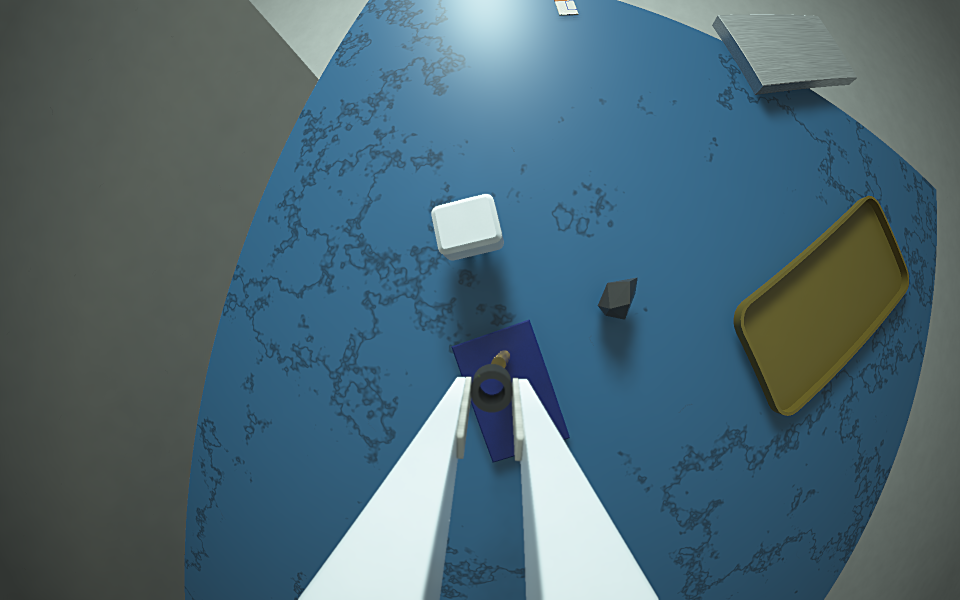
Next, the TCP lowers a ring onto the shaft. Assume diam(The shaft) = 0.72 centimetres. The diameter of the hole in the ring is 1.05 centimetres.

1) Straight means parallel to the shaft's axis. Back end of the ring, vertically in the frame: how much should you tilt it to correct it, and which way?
3°, up

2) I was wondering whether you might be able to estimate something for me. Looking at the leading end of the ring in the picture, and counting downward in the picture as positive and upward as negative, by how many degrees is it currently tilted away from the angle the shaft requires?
-3°

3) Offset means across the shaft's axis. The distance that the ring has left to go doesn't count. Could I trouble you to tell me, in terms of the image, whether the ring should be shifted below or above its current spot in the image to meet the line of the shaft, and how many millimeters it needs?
Above, 6.0 mm

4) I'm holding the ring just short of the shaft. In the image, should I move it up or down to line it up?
up

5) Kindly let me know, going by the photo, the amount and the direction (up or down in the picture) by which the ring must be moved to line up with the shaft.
Up, 6.0 mm

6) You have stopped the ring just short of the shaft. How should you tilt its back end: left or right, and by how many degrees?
Left, 5°

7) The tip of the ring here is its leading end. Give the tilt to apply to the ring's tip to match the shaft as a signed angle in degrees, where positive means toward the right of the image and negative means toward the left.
+5°

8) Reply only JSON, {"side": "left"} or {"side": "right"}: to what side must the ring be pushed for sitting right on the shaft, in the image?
{"side": "right"}

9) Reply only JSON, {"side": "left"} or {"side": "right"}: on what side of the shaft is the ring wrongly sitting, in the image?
{"side": "left"}
